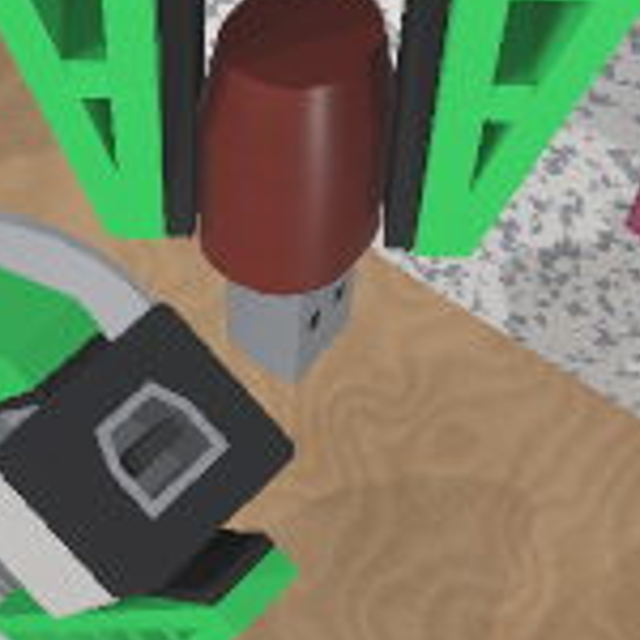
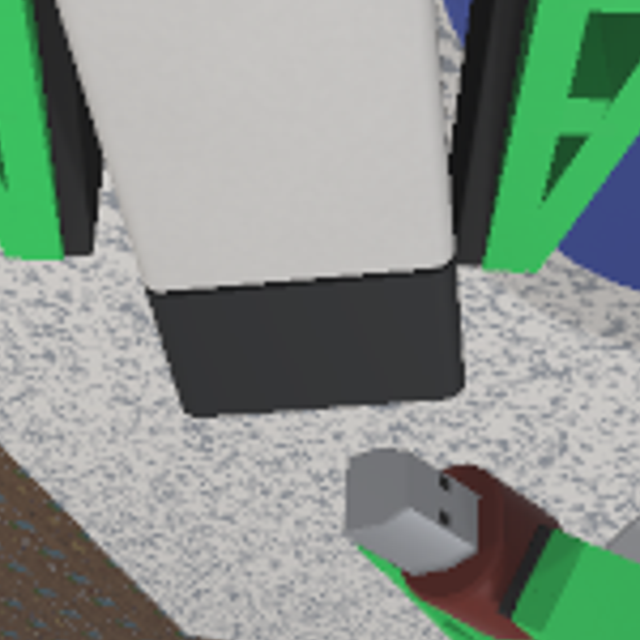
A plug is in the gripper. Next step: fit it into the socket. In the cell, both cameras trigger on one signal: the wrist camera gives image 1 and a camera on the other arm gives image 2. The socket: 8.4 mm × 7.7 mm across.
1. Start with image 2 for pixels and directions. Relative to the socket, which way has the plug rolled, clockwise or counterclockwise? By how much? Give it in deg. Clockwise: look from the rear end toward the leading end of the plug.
Counterclockwise, 7 degrees
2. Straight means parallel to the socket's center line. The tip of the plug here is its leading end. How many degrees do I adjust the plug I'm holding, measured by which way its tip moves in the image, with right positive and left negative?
31°
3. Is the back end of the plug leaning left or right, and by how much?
Right, 31°
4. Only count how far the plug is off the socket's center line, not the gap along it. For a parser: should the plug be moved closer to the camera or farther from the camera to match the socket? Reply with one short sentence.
It should be moved closer to the camera.
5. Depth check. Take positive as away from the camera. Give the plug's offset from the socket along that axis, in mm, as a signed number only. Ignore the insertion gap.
+4.2
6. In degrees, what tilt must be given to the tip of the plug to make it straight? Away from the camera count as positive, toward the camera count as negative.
+5°
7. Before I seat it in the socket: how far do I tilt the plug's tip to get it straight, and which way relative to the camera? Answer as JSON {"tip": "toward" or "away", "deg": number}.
{"tip": "away", "deg": 5}
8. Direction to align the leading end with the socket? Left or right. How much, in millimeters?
Left, 1.8 mm
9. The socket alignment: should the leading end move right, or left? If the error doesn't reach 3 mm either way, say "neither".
neither
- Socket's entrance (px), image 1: [157, 443]
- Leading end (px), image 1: [283, 334]
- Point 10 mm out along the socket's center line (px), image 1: [185, 426]
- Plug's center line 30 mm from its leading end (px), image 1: [301, 34]
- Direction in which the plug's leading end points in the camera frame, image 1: [-0.02, 0.62, 0.79]
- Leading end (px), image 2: [376, 487]
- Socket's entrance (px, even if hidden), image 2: [321, 298]
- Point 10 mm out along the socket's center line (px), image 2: [336, 381]
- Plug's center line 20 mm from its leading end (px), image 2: [491, 557]
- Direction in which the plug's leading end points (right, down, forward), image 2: [-0.63, -0.39, -0.67]
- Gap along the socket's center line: 30.9 mm
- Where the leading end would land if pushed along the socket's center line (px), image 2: [337, 254]
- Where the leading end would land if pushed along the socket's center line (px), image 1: [180, 405]
